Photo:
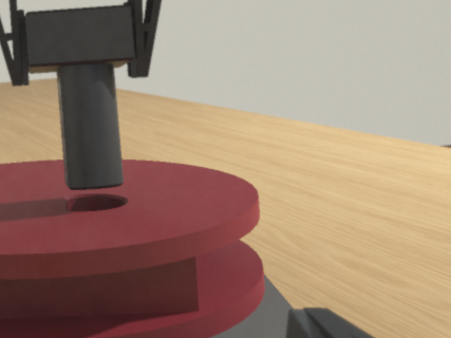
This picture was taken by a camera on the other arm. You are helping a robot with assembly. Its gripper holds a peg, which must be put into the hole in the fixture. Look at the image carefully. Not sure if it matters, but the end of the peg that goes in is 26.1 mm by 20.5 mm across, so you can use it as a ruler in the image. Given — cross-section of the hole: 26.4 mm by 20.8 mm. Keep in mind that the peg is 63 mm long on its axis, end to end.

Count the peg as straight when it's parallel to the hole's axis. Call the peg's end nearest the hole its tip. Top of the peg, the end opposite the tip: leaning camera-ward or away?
Away
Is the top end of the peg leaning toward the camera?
No
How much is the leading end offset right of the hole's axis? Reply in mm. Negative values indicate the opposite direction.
-0.1
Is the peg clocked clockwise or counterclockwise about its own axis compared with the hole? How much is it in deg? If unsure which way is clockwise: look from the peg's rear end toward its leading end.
3 degrees counterclockwise
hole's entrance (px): (88, 202)
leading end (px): (87, 187)
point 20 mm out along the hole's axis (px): (85, 147)
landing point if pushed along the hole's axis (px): (88, 203)
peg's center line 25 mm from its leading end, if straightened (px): (82, 118)
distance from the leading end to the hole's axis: 1.5 mm
